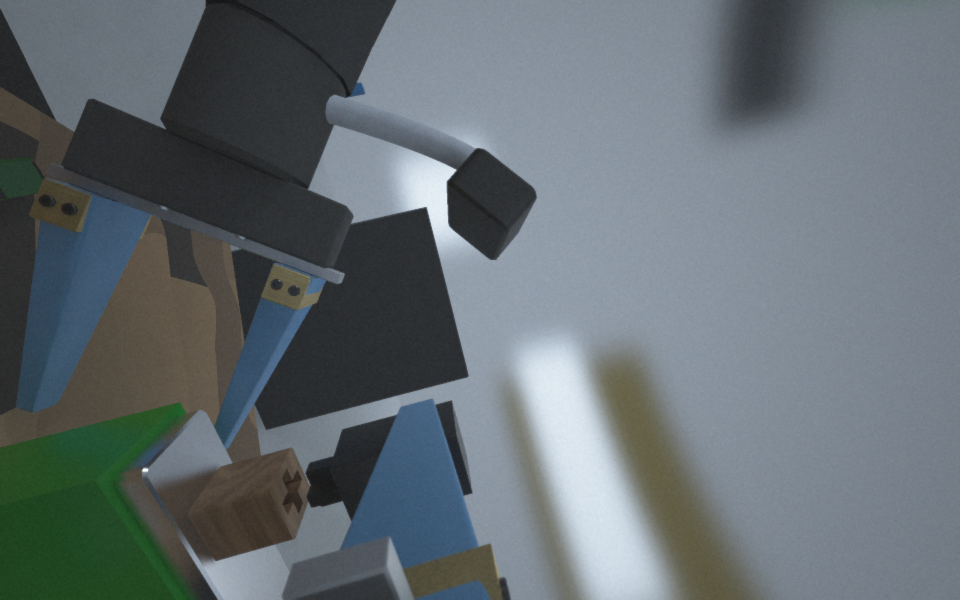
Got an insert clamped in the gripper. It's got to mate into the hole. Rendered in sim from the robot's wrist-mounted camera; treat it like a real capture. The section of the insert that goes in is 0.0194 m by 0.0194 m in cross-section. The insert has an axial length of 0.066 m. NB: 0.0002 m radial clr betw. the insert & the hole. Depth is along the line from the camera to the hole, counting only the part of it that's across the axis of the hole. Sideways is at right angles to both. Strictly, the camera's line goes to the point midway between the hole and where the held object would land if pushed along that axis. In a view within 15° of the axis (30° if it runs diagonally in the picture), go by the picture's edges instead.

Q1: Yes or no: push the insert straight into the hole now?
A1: Yes. It's lined up and straight, so guide it straight in.
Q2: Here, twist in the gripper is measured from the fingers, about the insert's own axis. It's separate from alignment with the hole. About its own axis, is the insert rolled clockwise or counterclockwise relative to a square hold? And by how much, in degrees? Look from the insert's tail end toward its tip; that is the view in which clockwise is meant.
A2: 0°
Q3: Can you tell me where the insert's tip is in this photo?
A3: (314, 485)
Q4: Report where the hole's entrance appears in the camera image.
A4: (292, 491)
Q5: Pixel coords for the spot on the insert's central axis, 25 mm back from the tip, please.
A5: (371, 469)
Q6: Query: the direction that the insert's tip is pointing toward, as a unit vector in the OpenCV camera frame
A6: [-0.97, 0.24, -0.07]
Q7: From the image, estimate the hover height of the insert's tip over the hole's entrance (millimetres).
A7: 9.3
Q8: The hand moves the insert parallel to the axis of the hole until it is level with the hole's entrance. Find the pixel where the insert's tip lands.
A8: (292, 491)
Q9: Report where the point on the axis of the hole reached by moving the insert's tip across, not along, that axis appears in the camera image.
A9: (314, 485)
